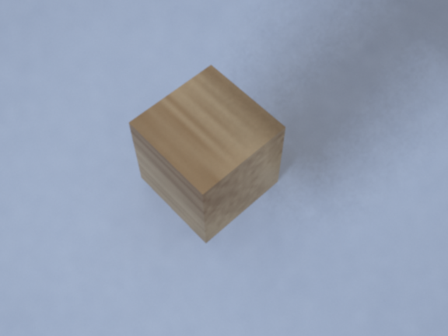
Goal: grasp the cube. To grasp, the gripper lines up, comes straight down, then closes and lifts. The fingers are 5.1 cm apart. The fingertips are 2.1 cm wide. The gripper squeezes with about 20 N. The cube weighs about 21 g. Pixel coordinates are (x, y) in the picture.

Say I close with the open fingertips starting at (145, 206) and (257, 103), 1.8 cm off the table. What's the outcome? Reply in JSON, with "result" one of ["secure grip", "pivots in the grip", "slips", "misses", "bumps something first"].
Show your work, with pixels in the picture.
Way in: clear.
The fingers overlap it by 1.5 cm from their tips.
Width at the pads: 3.3 cm
Once gripped, the pads press on it head-on.
Weight: about 21 g
Center of mass: (208, 154), 0.1 cm horizontally from the middle of where it's gripped
The pads can hold that.
Answer: {"result": "secure grip"}
